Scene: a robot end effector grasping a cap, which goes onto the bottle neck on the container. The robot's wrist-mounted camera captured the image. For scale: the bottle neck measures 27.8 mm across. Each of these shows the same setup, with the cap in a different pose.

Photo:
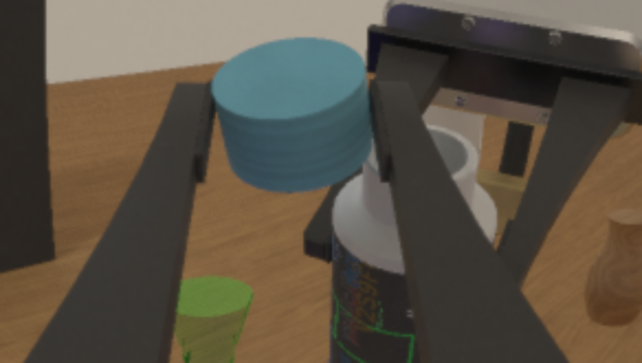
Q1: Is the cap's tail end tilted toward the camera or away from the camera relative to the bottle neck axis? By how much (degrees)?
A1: toward, 3.8°

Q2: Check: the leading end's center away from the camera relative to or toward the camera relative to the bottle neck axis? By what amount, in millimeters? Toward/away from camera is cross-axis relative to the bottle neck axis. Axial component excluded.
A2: toward, 6.3 mm

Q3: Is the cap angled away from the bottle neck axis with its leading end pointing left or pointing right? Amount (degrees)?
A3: right, 7.2°
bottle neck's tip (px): [421, 152]

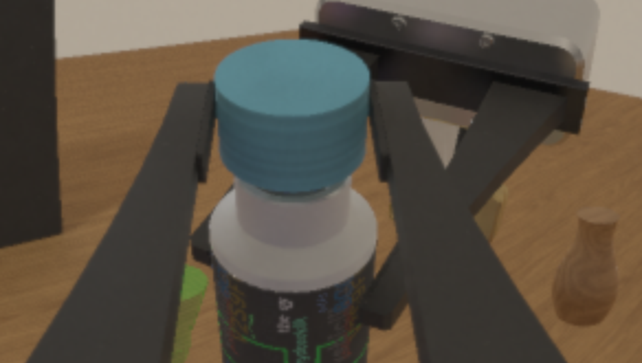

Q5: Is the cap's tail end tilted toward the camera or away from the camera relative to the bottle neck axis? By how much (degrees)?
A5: 0.0°

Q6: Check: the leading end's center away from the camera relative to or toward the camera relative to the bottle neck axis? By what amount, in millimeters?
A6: 0.0 mm

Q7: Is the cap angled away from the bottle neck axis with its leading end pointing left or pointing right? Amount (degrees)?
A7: 0.0°
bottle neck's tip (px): [292, 167]

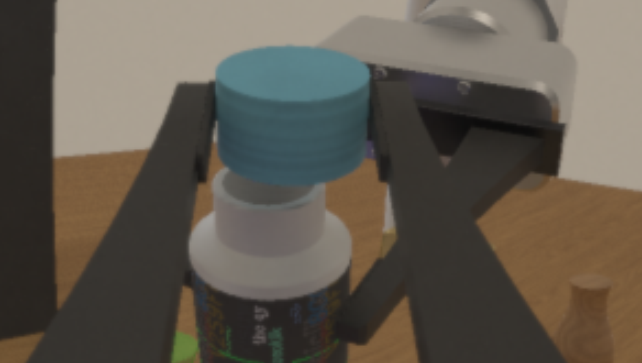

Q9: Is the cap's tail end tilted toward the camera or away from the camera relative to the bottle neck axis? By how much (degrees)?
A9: away, 0.5°

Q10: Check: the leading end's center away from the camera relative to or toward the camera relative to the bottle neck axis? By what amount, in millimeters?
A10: toward, 8.5 mm

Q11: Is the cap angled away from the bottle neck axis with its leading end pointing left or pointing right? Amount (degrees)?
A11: left, 1.3°
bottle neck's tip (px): [268, 181]

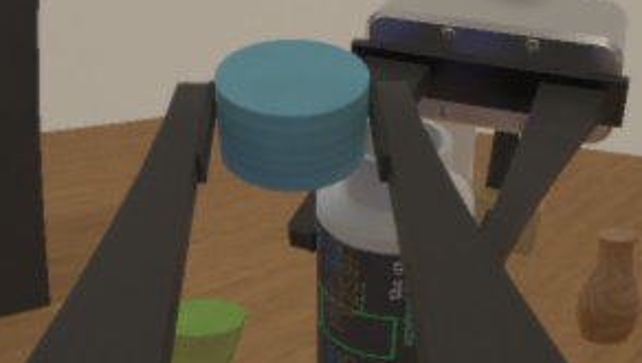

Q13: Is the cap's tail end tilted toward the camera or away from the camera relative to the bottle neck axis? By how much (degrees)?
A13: toward, 5.4°

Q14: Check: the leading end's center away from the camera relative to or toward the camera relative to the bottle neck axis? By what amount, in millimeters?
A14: toward, 15.4 mm

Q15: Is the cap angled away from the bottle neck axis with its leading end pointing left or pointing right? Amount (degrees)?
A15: left, 1.0°
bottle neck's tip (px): [398, 138]

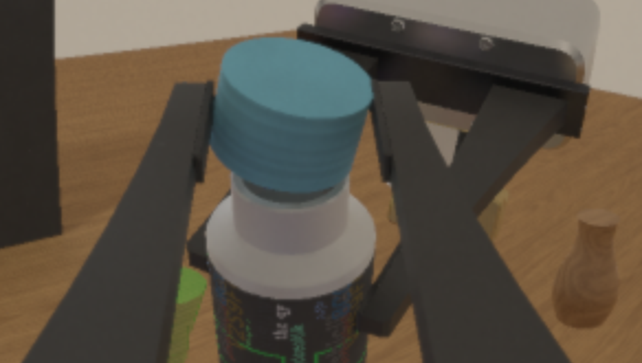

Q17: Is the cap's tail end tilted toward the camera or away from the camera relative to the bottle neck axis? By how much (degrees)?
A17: 0.0°

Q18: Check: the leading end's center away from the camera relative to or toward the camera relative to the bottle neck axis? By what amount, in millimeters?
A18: away, 2.4 mm

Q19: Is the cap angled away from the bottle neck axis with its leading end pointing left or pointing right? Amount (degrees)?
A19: left, 11.6°
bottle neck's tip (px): [290, 173]

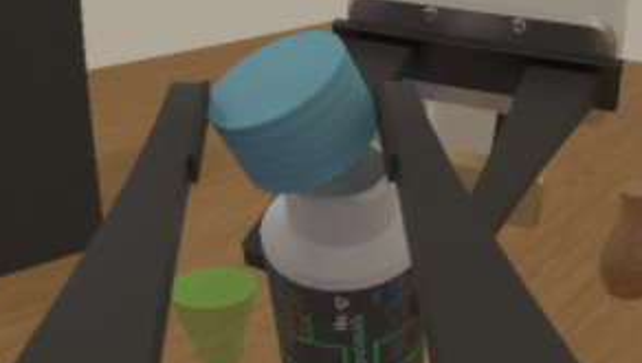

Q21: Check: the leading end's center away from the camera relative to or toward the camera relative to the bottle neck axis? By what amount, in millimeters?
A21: toward, 1.4 mm

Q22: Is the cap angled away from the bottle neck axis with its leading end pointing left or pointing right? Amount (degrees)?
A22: right, 21.3°
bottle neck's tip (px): [339, 167]

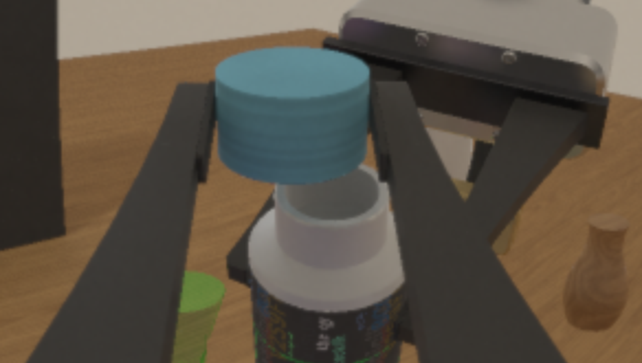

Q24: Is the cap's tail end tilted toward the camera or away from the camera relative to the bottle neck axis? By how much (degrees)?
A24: away, 10.2°

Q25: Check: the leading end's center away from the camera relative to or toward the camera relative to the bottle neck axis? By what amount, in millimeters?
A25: toward, 2.6 mm

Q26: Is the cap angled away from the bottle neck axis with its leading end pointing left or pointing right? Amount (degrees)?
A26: 0.0°
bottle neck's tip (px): [332, 190]

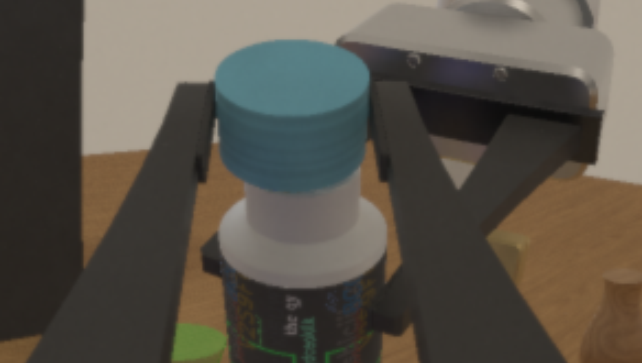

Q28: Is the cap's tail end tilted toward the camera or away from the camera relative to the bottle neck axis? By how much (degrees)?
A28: toward, 7.7°

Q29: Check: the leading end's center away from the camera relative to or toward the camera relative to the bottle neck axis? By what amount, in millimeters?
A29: toward, 2.3 mm

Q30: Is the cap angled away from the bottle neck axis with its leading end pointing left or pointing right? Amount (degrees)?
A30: left, 0.7°
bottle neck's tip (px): [301, 165]
